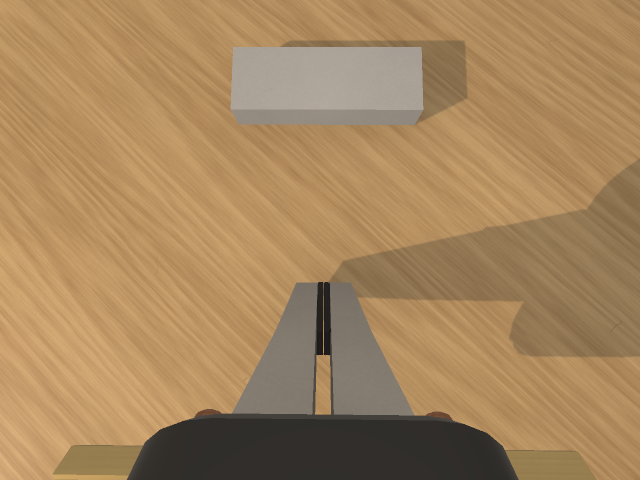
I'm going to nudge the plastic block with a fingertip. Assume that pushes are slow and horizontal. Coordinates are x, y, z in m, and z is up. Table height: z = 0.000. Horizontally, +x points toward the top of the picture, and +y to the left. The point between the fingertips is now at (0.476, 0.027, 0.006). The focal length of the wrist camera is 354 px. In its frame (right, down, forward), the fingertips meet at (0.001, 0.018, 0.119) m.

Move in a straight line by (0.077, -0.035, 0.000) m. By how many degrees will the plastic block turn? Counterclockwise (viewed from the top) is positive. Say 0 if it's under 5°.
27

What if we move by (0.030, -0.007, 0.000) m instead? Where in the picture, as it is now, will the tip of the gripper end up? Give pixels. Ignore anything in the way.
(342, 204)
